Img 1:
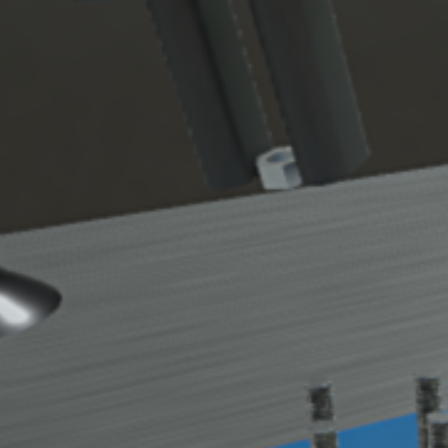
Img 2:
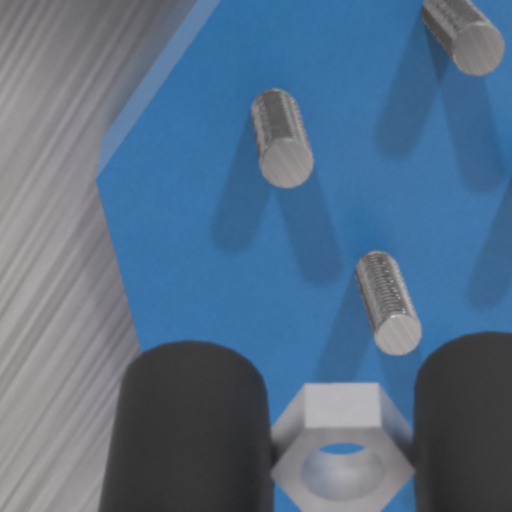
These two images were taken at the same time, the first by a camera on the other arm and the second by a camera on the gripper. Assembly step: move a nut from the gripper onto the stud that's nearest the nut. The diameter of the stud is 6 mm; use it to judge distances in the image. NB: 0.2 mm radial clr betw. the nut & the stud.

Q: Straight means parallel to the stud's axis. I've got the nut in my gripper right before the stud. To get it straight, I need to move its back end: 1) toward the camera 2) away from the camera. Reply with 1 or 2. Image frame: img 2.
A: 1

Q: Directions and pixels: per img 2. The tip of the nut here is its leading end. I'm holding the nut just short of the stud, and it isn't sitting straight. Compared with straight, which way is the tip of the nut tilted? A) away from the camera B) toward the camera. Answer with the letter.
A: B

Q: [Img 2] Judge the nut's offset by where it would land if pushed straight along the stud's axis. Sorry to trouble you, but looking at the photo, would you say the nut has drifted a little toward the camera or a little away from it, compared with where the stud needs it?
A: away
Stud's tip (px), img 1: (318, 381)
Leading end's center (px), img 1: (288, 180)
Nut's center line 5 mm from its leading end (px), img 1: (281, 157)
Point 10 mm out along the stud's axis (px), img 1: (314, 338)
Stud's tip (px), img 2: (287, 164)
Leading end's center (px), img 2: (341, 426)
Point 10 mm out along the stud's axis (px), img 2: (295, 198)
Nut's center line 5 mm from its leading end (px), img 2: (342, 471)
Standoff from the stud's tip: 46.1 mm
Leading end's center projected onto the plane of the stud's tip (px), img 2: (291, 205)
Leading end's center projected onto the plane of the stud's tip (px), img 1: (308, 389)
